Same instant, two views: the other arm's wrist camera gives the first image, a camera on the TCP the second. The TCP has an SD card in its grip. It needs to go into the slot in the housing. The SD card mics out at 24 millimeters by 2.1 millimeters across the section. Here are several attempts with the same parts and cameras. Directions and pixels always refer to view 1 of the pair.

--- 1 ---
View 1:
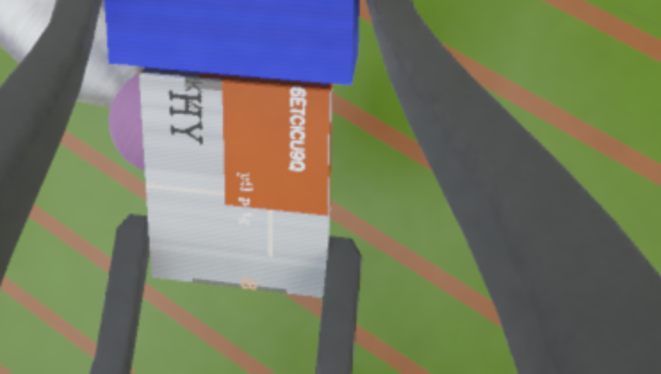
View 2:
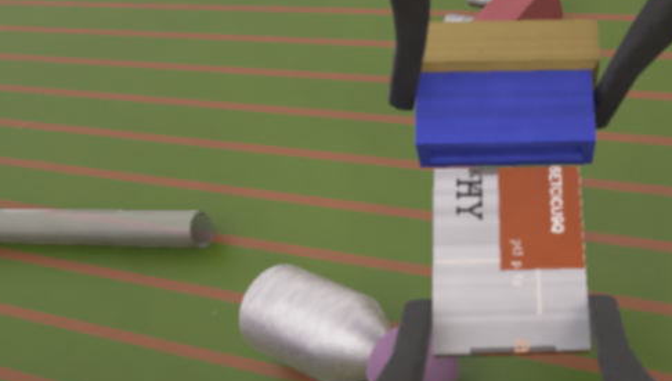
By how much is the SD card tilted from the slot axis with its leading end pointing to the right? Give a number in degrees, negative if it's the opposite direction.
0.0
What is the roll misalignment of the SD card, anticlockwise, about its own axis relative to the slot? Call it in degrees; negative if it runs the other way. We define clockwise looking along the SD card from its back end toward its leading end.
0.0
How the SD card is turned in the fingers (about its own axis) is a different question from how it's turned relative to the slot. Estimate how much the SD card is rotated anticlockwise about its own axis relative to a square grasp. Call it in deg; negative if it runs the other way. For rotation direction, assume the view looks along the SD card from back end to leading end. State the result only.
0.0
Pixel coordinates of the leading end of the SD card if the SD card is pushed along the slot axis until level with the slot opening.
(235, 57)

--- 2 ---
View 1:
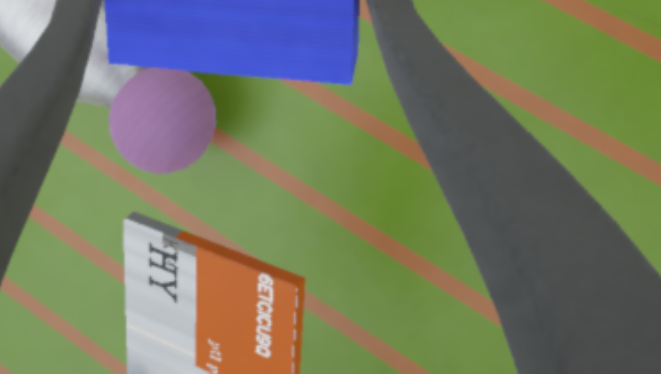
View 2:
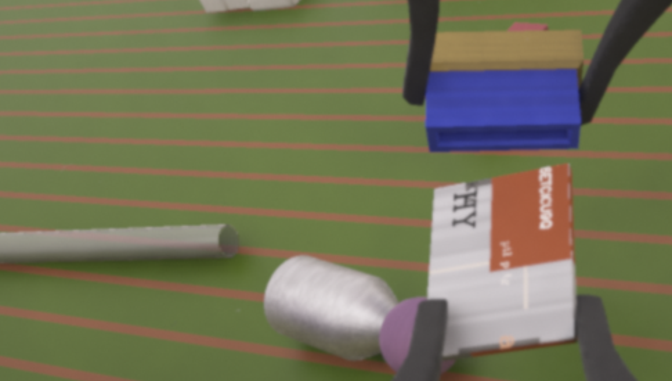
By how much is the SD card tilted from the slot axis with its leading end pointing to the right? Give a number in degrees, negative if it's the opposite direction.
2.0
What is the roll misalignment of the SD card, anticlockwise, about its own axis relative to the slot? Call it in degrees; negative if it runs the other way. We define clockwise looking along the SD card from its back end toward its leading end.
18.1
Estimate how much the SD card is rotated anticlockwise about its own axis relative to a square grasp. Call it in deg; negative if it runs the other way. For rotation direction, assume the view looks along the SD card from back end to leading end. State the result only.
18.1
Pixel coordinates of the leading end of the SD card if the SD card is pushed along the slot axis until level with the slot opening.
(207, 111)
